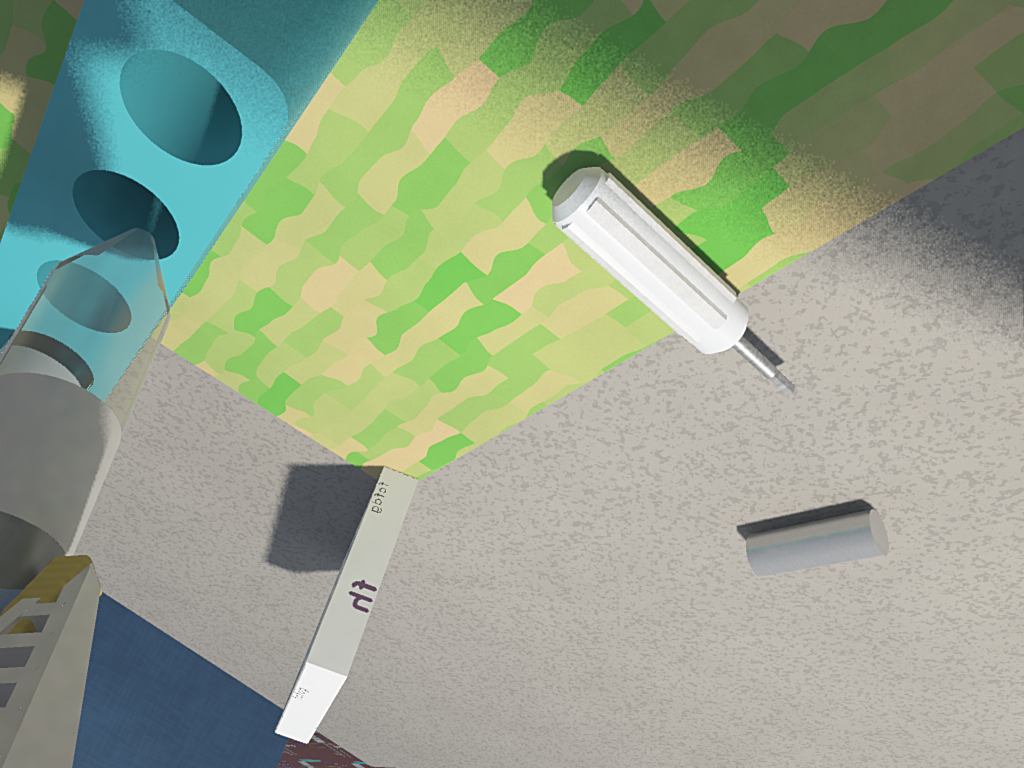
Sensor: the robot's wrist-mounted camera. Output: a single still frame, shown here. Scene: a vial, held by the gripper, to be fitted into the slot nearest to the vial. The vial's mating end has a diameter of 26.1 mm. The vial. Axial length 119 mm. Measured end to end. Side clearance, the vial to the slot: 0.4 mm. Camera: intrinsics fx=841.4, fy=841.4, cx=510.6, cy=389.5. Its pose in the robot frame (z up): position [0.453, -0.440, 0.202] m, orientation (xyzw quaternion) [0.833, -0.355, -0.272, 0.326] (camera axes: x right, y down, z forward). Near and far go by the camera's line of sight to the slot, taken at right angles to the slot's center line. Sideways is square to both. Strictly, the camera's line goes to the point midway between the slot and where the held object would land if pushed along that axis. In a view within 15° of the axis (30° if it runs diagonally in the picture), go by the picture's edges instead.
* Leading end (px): (140, 239)
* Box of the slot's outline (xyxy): [72, 170, 179, 259]
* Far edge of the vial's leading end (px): (134, 247)
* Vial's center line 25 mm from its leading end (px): (107, 306)
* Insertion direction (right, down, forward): [0.22, -0.74, 0.64]
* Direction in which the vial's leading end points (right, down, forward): [-0.01, -0.72, 0.69]
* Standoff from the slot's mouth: 4 mm
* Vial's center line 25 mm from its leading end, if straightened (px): (84, 309)
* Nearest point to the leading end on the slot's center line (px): (117, 227)
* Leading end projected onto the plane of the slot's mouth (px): (149, 229)
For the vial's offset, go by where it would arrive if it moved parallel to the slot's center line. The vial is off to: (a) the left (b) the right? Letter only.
b
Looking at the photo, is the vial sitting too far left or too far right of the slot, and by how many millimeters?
Too far right, 6 mm
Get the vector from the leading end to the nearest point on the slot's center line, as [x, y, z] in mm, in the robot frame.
[-0.9, 5.8, 0.0]
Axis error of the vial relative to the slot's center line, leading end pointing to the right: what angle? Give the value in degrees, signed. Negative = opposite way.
-7
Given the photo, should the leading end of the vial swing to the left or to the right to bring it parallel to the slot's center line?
Right
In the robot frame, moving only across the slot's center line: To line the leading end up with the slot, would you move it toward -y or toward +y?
+y
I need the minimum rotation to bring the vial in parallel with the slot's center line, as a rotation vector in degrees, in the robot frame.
[-9, -11, 0]
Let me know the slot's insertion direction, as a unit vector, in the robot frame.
[0.00, 0.00, -1.00]
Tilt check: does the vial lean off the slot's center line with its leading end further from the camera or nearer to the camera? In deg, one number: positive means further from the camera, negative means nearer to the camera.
12
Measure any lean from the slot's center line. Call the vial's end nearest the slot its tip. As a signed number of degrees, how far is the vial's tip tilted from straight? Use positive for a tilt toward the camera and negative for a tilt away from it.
-12°
